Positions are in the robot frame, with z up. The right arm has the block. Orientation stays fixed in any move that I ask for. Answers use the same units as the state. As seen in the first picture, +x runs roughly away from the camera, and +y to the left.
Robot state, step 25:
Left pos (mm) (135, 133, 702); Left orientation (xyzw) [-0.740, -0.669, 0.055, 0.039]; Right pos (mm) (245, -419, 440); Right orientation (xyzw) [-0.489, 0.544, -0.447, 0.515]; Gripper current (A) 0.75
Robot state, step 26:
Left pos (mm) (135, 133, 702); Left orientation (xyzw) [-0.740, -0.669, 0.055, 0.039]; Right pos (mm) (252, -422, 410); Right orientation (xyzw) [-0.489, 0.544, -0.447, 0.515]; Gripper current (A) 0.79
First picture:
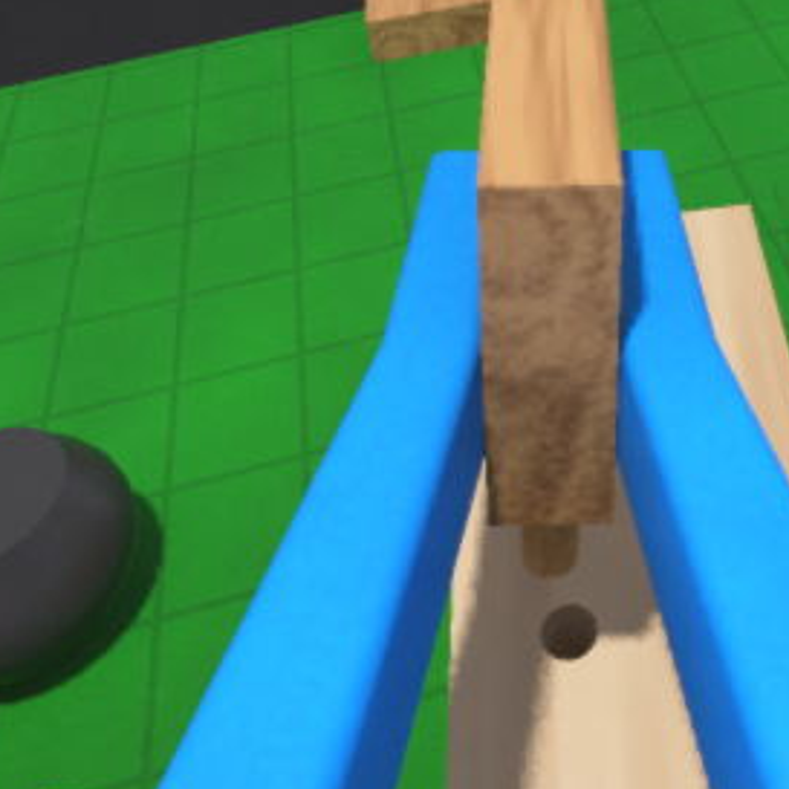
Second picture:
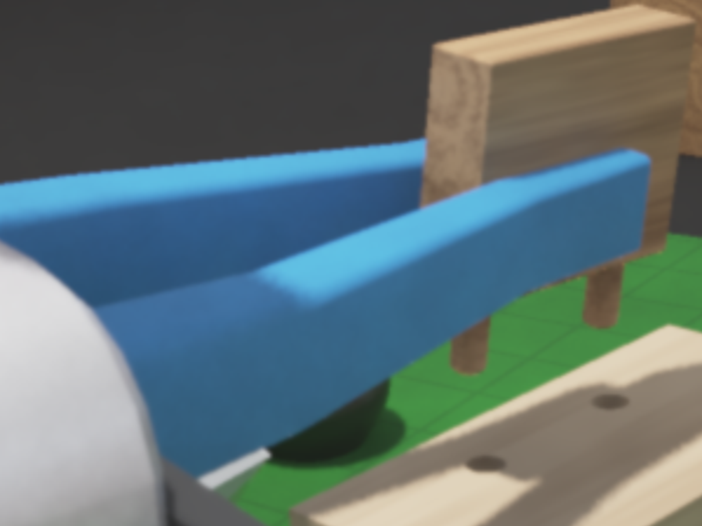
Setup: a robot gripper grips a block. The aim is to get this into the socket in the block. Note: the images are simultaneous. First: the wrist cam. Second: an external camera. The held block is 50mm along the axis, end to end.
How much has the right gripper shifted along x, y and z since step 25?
(7, -3, -30)

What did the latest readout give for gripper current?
0.79 A

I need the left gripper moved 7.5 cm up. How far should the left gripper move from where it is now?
(0, 0, 75)

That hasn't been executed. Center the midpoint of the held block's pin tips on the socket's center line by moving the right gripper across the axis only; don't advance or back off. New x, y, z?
(255, -422, 410)
